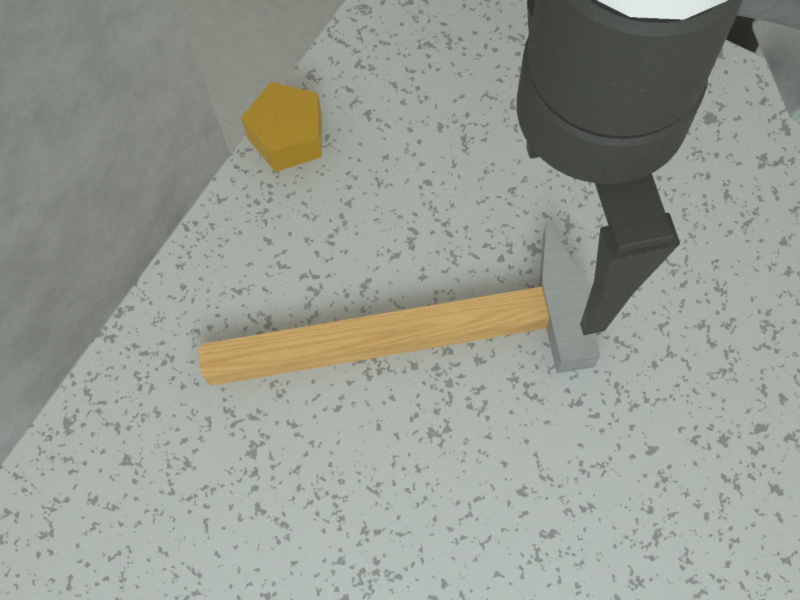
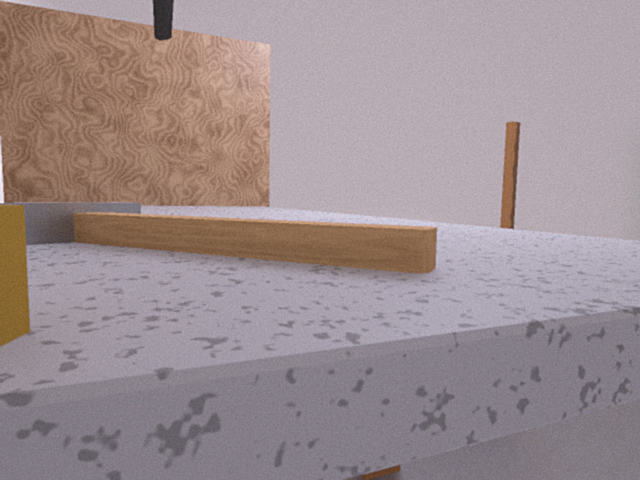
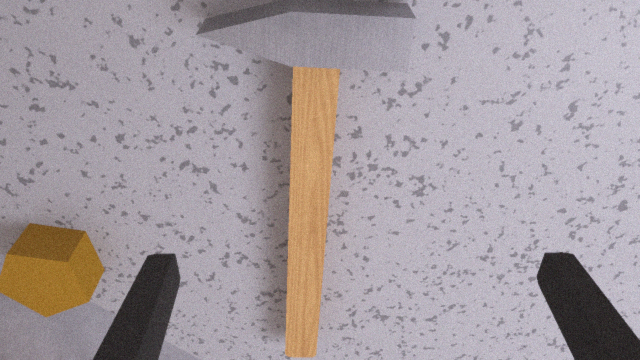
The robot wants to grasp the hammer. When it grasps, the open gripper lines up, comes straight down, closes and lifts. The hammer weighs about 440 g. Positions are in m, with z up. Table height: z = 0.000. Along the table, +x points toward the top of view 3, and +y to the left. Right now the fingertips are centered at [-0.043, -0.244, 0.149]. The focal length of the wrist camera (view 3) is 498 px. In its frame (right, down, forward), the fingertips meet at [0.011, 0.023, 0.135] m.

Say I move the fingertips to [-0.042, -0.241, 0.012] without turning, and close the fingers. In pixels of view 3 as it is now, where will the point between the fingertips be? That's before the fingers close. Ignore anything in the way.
[332, 69]

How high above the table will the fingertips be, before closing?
0.012 m

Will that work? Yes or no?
Yes

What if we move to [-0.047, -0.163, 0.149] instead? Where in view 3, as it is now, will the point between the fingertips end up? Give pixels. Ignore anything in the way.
[64, 278]

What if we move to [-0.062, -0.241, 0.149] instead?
[348, 314]

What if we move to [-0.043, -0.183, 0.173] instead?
[105, 340]

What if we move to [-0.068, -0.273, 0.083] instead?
[415, 196]
